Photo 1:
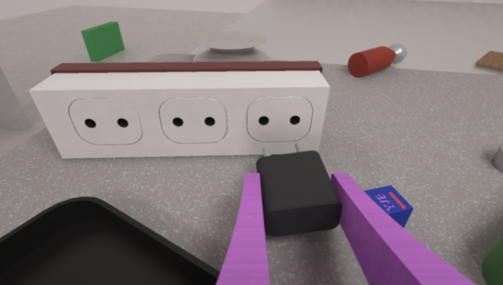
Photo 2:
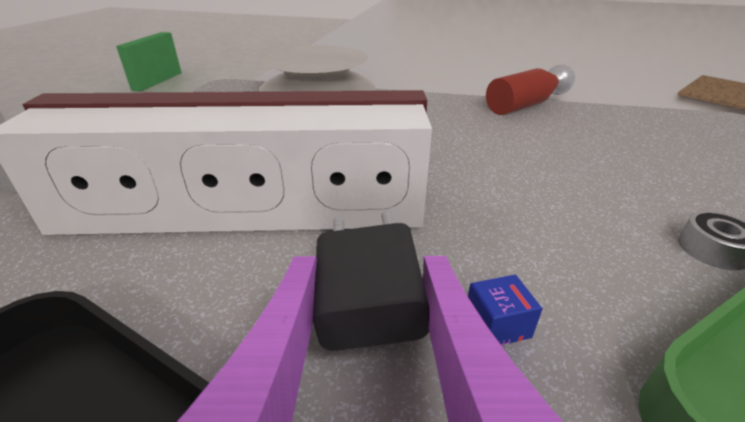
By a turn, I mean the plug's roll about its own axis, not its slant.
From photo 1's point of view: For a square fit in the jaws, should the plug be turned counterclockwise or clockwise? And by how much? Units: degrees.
6.0° clockwise

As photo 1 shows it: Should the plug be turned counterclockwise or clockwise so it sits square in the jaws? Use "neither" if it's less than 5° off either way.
Clockwise

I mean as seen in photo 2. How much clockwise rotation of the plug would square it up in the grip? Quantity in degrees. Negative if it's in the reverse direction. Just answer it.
6.0
